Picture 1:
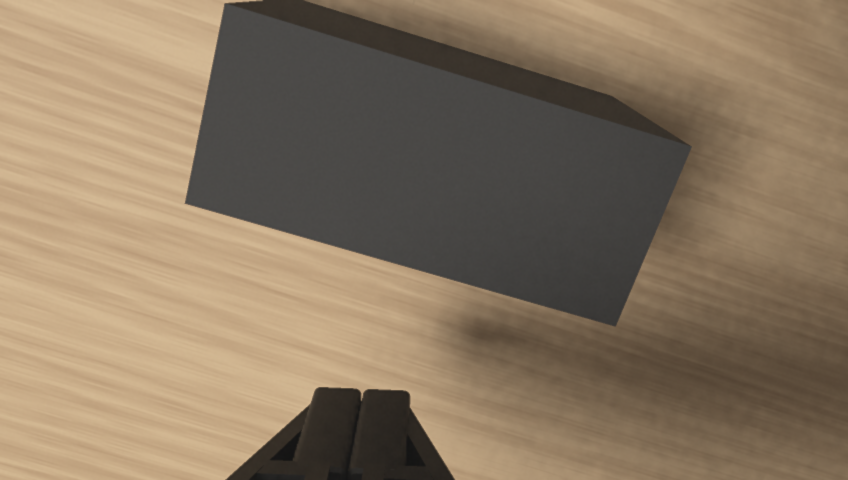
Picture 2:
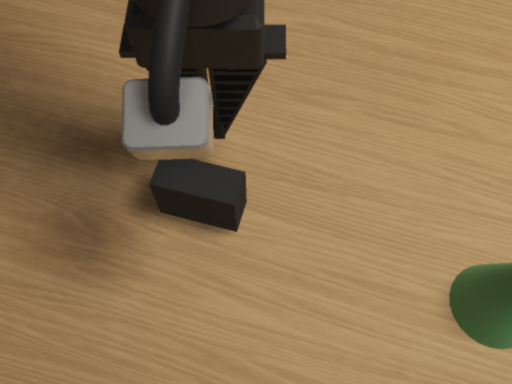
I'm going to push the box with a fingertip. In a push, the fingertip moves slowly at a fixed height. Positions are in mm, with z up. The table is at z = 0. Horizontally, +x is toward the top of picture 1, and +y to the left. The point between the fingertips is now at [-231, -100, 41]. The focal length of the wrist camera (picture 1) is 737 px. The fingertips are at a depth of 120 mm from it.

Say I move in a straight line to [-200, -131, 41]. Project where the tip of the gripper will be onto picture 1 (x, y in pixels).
[570, 252]

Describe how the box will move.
It slides, and turns counterclockwise by about 25° (seen from above).
